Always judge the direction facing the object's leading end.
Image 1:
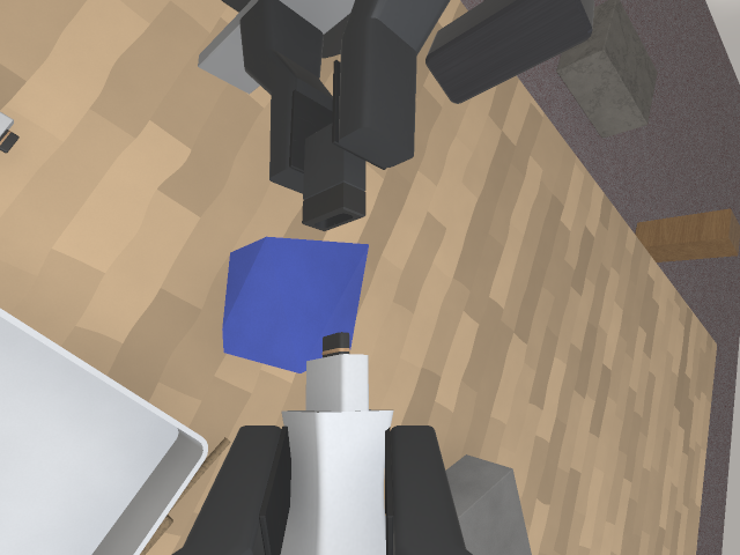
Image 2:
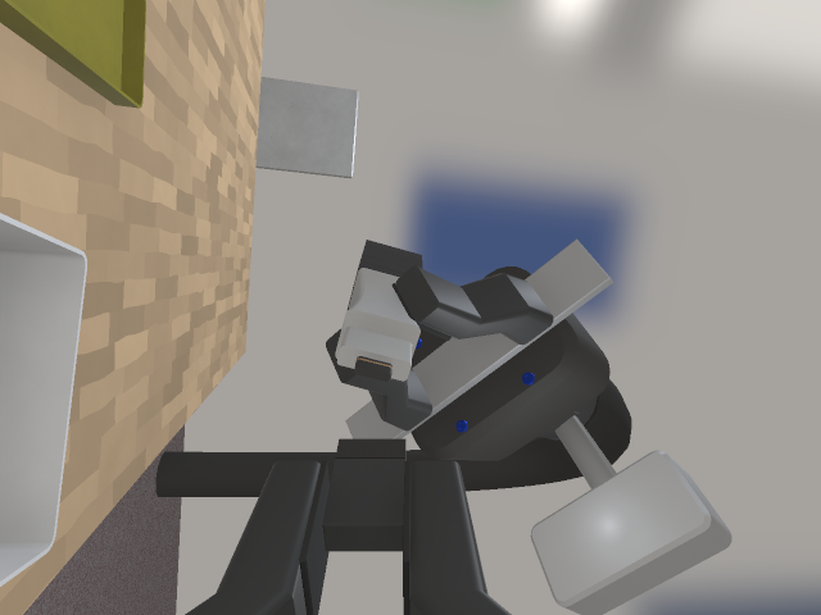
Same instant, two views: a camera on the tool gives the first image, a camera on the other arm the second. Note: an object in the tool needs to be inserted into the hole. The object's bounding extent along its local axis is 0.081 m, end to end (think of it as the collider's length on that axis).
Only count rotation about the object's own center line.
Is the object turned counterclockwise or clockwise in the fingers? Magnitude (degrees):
31° counterclockwise

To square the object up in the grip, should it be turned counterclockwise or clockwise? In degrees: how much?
31° clockwise
